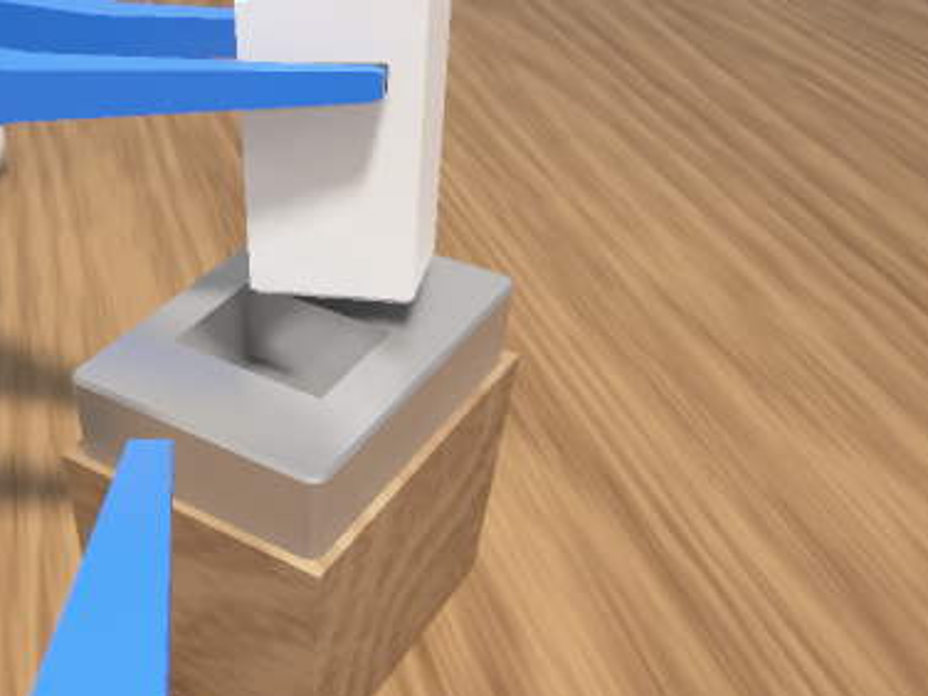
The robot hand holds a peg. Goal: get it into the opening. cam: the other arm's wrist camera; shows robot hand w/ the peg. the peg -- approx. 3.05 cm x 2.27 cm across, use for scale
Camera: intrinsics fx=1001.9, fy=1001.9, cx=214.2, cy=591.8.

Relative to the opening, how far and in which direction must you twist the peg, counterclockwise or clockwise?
Twist it 18° clockwise.

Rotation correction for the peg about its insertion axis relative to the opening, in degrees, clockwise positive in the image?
+18

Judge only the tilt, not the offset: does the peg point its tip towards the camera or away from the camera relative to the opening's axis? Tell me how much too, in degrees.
6 deg towards

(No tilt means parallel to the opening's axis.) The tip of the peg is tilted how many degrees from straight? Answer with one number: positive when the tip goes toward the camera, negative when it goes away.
+6°

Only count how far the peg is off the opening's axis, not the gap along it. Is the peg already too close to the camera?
No

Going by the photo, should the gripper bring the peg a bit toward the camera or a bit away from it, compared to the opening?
A bit toward the camera, 16.7 mm.

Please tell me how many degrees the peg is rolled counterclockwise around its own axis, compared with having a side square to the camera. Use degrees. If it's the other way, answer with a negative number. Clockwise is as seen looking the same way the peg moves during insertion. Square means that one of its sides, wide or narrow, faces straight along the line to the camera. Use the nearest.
-13

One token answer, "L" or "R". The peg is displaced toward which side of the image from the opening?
R

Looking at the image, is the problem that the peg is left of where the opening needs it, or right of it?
It's right of it.

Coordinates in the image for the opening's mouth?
[281, 336]

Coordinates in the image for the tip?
[344, 274]

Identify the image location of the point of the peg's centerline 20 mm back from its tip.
[344, 168]

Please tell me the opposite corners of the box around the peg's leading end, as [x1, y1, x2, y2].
[259, 249, 426, 303]

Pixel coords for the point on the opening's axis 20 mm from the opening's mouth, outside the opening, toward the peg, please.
[283, 234]

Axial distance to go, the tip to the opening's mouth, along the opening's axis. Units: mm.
3.1 mm

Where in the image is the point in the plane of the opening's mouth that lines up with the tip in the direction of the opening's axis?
[343, 289]

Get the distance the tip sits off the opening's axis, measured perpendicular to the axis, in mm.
20.1
